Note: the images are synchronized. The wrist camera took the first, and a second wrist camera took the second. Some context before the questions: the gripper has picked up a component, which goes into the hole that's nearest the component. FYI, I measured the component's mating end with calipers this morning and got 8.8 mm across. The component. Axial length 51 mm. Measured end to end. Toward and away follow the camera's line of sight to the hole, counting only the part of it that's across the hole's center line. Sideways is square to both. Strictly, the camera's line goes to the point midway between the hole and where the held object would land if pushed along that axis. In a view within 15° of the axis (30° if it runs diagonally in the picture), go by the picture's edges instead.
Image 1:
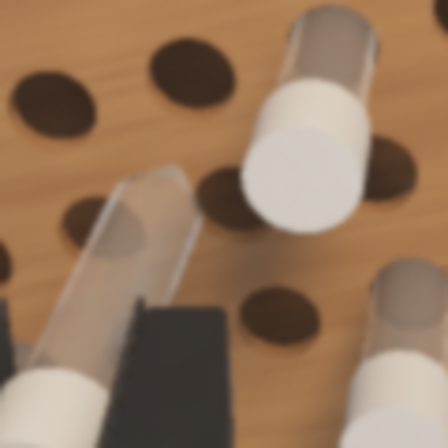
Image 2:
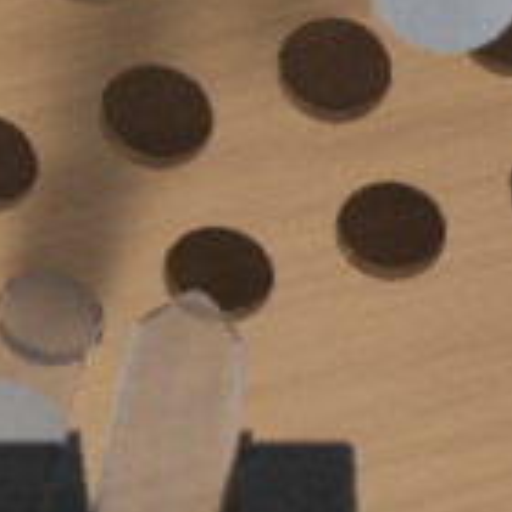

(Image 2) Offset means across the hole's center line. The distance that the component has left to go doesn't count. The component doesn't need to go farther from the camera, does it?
Yes, it does.
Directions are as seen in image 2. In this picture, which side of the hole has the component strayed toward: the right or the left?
It has strayed toward the left.
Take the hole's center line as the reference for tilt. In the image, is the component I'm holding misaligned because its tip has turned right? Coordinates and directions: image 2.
No
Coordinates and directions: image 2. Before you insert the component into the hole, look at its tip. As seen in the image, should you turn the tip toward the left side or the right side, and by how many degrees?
The right side, 3 degrees
